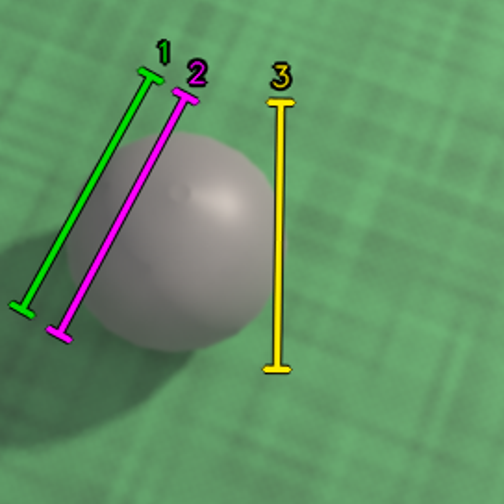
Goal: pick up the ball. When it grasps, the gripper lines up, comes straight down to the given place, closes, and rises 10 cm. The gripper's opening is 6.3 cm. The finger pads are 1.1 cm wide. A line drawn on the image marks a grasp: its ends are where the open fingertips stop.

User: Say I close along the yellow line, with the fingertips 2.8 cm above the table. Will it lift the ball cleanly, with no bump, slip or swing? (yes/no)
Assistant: no
